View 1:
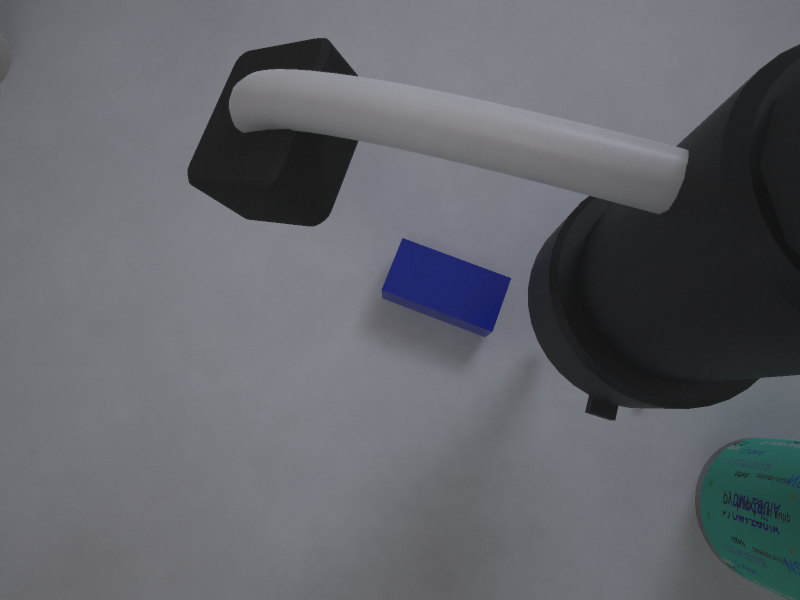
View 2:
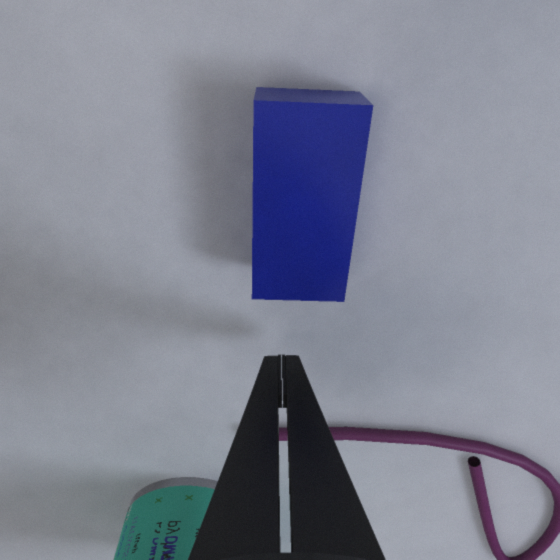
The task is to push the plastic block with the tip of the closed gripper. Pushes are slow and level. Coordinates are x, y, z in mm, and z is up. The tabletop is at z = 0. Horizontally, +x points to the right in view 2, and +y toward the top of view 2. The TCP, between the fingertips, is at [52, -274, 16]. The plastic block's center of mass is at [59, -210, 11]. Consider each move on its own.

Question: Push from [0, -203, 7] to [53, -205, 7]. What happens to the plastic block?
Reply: It slides, and turns clockwise by about 10° (seen from above).

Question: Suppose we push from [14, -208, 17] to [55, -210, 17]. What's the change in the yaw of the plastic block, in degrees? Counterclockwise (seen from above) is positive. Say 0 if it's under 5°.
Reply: 0

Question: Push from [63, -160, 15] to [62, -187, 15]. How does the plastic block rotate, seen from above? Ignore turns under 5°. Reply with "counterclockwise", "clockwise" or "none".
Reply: none

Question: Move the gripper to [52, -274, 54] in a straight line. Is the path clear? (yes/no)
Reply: yes

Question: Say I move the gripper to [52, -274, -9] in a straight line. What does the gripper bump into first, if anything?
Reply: The table

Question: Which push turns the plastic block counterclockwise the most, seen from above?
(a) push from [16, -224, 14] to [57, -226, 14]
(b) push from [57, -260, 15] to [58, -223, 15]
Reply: (a)

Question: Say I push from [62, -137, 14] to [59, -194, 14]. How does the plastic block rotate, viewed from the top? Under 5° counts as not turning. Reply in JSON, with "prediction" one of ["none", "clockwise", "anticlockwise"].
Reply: {"prediction": "none"}

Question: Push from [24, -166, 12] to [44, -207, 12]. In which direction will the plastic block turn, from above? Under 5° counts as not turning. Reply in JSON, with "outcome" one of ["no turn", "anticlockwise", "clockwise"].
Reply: {"outcome": "no turn"}

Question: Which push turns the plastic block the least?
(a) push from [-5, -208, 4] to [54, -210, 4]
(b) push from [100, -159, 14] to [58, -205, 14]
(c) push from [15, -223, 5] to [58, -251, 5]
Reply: (a)

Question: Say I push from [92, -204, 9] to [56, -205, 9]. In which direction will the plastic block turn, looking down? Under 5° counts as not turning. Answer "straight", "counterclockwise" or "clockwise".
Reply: counterclockwise

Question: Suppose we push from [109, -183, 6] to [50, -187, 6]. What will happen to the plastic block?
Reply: It slides, and turns counterclockwise by about 45° (seen from above).

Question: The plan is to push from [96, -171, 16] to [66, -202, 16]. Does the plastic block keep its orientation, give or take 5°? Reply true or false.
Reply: false
